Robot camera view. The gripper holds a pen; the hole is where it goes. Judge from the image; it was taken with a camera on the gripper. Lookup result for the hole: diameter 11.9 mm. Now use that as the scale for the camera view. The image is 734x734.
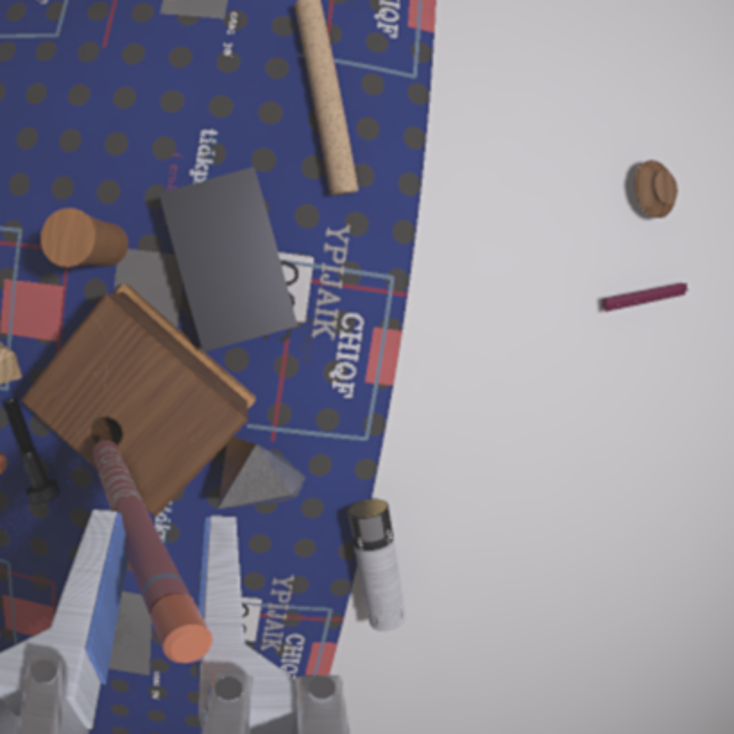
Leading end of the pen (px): [101, 439]
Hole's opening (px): [106, 433]
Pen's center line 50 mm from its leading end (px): [122, 495]
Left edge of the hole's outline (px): [90, 432]
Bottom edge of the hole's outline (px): [107, 448]
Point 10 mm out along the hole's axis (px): [99, 441]
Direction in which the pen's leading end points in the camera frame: [-0.40, -0.11, 0.91]
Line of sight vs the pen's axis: 19°
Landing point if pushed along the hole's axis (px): [101, 439]

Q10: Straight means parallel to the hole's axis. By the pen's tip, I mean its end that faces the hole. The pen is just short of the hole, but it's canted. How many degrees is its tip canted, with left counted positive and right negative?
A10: +22°

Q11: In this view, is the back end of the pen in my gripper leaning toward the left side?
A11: No

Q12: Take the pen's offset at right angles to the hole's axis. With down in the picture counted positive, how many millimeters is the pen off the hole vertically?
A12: 2 mm

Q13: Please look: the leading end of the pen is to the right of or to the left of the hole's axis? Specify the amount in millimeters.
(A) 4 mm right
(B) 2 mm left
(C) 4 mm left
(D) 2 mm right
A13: B

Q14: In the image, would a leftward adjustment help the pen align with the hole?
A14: No

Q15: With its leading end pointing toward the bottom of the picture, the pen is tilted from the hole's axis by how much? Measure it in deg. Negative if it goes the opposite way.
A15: -1
